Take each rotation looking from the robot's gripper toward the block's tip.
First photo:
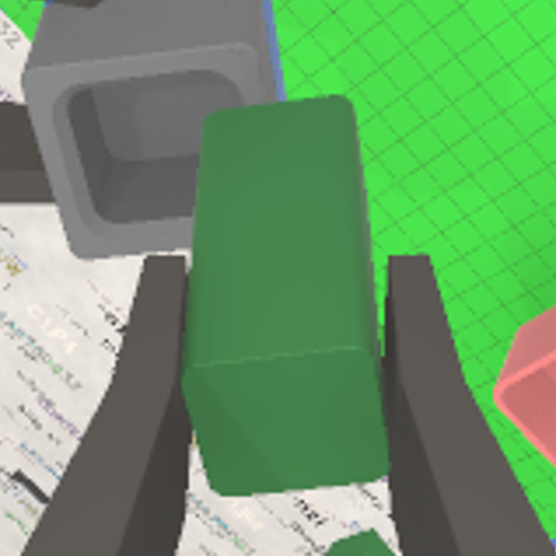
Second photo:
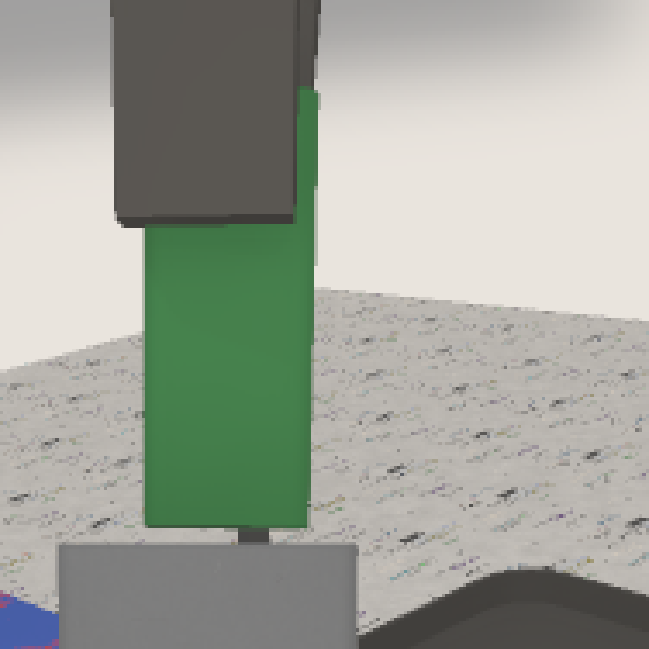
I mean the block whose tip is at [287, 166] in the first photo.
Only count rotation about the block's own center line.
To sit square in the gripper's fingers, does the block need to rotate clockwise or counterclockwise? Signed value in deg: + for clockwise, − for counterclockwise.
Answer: 9
